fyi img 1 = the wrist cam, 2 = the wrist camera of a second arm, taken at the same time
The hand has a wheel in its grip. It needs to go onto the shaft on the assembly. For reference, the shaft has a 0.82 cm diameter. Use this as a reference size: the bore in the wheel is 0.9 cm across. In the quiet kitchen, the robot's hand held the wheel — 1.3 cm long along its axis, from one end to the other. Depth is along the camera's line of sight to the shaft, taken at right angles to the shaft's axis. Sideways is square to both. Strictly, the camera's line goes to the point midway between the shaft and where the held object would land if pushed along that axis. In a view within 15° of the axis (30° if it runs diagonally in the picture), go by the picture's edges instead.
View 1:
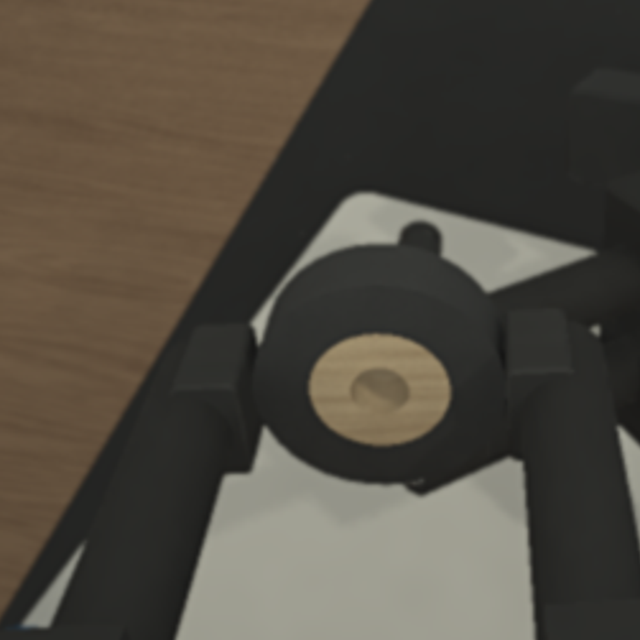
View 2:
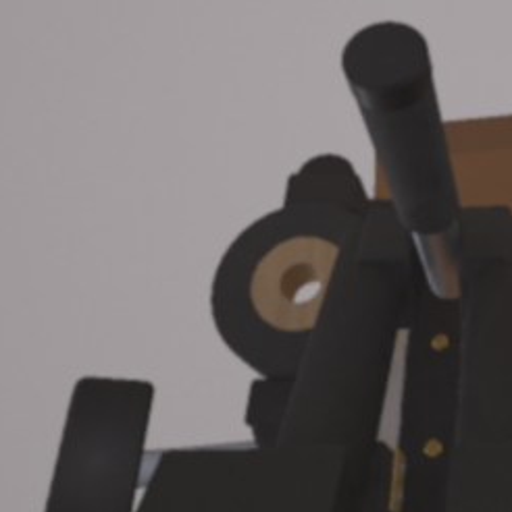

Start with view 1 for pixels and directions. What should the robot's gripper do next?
Move the wheel 5.6 mm right and 32.5 mm to the far side. Then push it straight on.

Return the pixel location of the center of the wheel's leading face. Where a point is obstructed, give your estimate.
[385, 341]

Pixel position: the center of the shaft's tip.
[409, 474]

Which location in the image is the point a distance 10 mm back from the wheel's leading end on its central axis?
[381, 380]

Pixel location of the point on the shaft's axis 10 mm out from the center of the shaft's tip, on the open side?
[407, 516]

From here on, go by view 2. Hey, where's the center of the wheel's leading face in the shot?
[300, 282]

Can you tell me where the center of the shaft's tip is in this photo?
[451, 282]

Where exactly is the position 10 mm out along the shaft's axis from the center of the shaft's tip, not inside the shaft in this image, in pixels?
[455, 298]

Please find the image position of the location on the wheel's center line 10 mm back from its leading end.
[311, 297]

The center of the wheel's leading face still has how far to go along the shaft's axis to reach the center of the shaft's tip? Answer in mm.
3.0 mm

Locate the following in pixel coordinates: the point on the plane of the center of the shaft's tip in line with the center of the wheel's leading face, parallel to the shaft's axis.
[296, 277]

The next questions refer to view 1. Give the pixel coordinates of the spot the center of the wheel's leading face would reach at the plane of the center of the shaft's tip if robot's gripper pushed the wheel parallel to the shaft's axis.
[386, 330]

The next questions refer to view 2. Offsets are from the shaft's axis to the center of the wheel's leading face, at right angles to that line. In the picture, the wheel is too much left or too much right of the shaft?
Too much left

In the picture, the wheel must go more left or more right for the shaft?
More right
